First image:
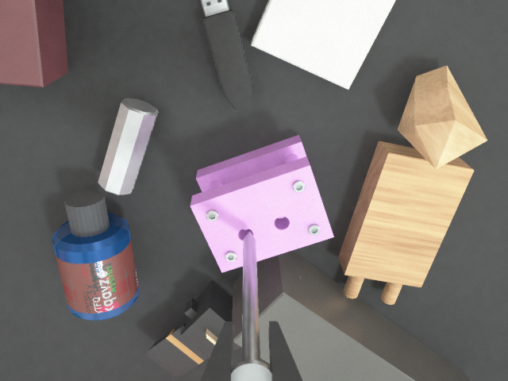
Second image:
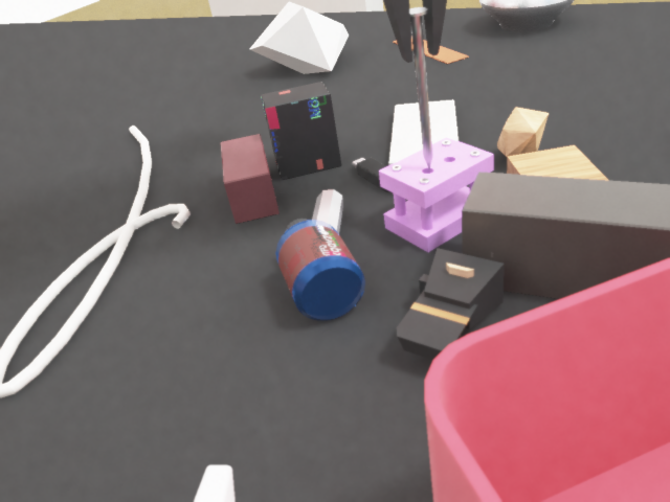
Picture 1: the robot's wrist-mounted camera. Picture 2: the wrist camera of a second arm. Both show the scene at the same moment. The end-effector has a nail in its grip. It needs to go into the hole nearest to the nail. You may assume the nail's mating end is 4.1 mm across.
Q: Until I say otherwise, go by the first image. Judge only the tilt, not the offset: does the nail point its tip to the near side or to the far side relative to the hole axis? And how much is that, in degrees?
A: Far side, 2°
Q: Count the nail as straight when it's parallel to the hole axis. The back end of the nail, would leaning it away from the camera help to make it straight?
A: Yes
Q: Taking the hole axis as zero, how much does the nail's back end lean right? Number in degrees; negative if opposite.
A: -1
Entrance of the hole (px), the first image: (245, 234)
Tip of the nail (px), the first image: (249, 232)
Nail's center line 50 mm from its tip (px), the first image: (250, 334)
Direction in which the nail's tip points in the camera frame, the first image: [-0.02, -0.40, 0.92]
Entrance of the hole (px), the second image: (427, 170)
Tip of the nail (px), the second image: (429, 168)
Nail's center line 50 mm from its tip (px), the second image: (418, 49)
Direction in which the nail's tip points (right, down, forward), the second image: [0.16, 0.82, 0.54]
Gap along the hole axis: 0 mm
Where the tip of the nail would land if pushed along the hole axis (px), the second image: (429, 169)
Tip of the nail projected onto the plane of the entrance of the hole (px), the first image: (249, 231)
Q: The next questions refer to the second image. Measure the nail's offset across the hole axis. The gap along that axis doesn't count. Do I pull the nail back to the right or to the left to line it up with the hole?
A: left
